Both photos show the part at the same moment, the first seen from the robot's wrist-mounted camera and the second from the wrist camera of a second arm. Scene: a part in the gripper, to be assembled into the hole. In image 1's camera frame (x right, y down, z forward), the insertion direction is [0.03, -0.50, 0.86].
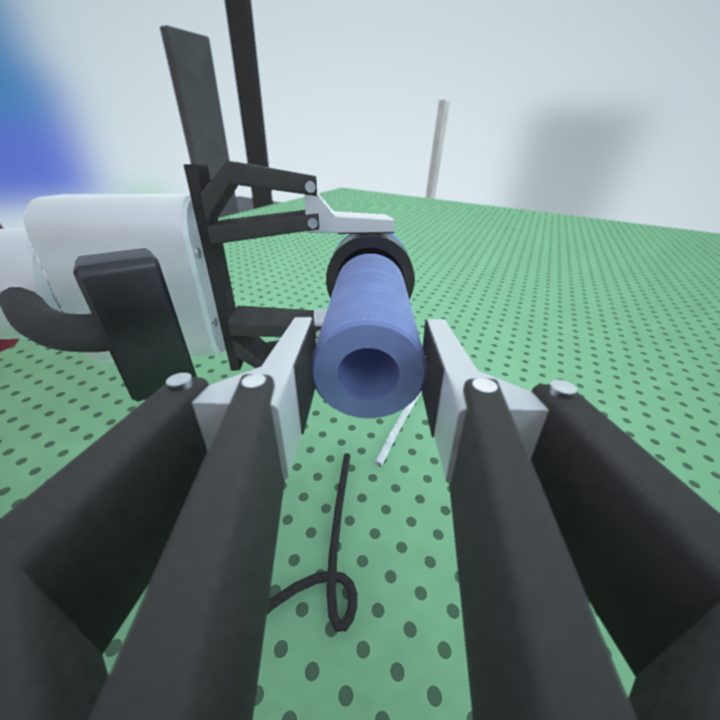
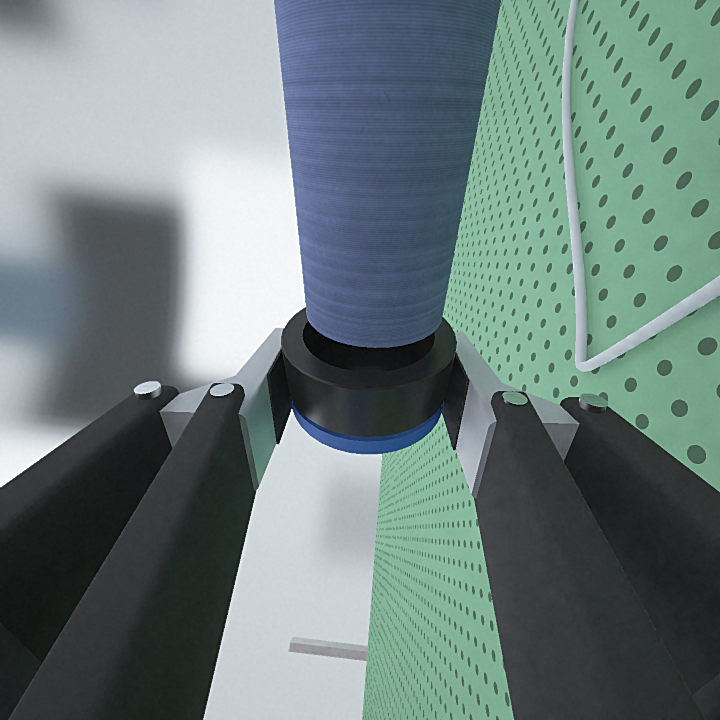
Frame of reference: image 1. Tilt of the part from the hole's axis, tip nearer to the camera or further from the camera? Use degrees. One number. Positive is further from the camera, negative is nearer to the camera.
0

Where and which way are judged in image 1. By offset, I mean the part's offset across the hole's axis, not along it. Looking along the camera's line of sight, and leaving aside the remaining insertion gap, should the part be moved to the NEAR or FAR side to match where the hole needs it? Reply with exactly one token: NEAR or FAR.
NEAR
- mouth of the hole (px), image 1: [370, 282]
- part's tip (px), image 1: [370, 288]
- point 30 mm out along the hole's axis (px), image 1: [369, 302]
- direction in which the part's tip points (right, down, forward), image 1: [0.03, -0.50, 0.86]
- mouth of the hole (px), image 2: [368, 330]
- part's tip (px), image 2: [374, 308]
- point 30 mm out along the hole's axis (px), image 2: [371, 209]
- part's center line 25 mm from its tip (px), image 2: [378, 201]
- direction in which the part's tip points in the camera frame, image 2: [-0.01, 0.79, 0.61]
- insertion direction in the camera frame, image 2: [-0.01, 0.79, 0.61]
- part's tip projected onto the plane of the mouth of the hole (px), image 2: [373, 330]
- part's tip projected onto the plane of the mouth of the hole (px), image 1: [370, 284]

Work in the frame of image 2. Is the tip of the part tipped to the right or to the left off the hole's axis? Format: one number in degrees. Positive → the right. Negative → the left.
0

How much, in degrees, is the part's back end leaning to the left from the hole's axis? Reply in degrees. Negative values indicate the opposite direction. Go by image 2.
0
